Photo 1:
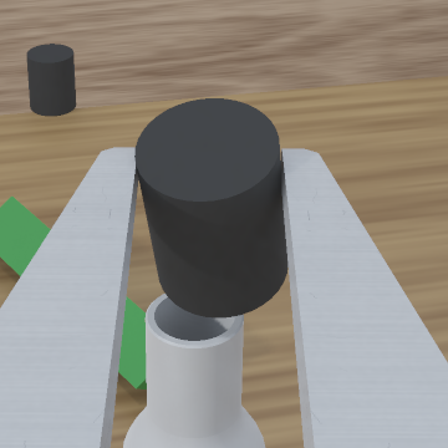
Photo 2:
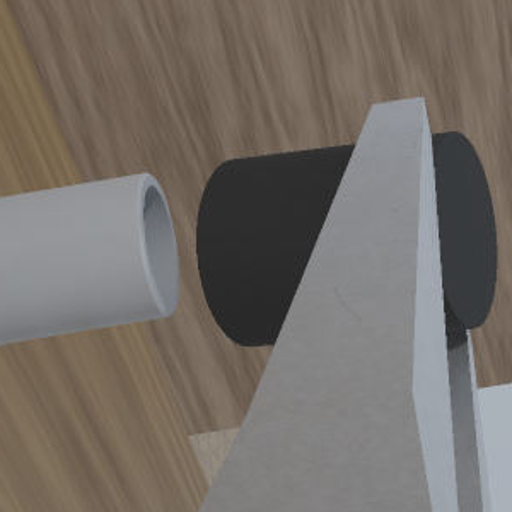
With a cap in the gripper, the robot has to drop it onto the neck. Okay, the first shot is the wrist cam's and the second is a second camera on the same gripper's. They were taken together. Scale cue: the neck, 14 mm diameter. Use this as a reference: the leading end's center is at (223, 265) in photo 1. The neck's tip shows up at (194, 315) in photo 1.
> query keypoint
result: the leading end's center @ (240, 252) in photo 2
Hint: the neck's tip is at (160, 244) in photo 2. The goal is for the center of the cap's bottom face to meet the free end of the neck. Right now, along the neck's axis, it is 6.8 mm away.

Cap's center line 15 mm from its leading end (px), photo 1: (213, 193)
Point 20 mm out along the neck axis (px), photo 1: (194, 194)
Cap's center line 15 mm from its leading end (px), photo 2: (380, 238)
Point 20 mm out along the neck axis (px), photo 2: (364, 210)
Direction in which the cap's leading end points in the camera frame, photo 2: [-0.94, 0.12, 0.33]
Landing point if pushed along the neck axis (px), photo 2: (173, 263)
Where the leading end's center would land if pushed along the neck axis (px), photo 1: (222, 304)
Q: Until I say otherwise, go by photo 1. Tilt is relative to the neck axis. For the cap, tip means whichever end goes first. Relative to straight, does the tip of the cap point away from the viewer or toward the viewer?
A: away
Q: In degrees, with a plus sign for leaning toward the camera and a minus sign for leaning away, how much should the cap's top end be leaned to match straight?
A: -16°
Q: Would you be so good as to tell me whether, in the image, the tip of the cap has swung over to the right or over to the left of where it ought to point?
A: It has swung 6° over to the right.
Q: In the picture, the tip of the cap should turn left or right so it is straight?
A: left
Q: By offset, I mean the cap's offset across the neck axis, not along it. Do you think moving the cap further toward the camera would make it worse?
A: No
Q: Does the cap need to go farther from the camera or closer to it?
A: Closer to the camera, by 3 mm.
